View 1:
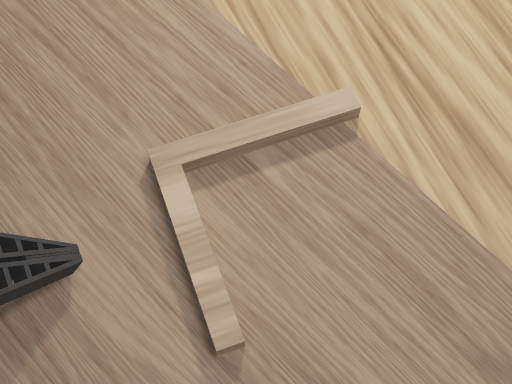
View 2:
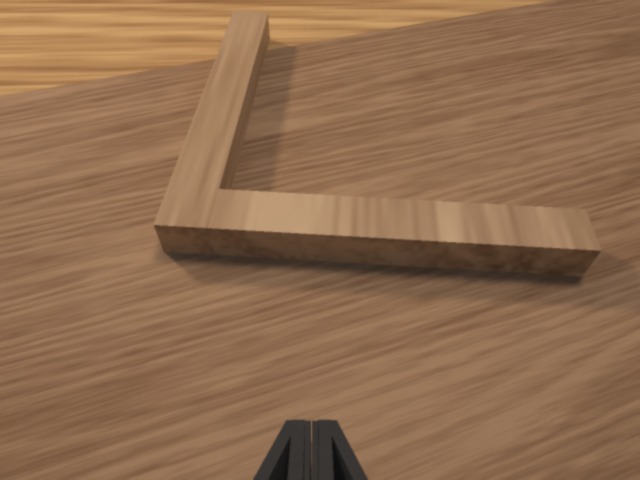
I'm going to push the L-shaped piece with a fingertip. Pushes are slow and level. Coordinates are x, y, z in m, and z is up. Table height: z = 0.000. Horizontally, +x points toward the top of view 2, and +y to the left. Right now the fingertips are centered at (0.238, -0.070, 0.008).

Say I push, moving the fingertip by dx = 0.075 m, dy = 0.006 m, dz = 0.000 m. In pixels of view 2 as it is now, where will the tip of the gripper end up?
(296, 199)

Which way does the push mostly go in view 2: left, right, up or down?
up

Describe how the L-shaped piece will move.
It slides along with almost no turn.
